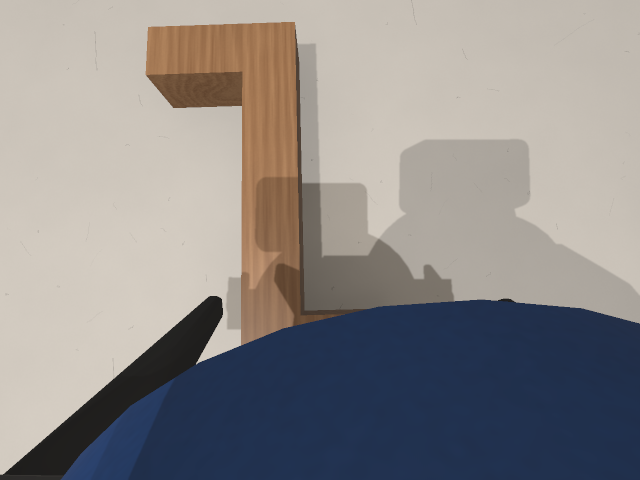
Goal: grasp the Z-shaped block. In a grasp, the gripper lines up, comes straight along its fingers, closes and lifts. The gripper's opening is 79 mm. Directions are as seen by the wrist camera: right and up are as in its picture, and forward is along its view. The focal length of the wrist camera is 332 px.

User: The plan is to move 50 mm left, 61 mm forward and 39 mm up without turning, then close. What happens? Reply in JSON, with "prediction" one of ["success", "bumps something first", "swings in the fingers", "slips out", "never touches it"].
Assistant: {"prediction": "success"}

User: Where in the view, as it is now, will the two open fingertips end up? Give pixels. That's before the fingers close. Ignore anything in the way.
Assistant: (155, 197) and (322, 198)

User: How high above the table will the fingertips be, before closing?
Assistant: 15 mm

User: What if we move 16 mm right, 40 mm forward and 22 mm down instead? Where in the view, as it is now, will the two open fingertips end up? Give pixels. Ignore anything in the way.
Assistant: (289, 339) and (482, 341)

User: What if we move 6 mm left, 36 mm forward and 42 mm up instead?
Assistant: (234, 183) and (432, 184)

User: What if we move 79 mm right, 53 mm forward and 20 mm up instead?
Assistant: (432, 239) and (610, 240)

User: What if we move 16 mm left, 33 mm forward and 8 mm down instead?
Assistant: (206, 309) and (409, 311)

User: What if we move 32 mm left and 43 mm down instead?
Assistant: (112, 454) and (384, 459)
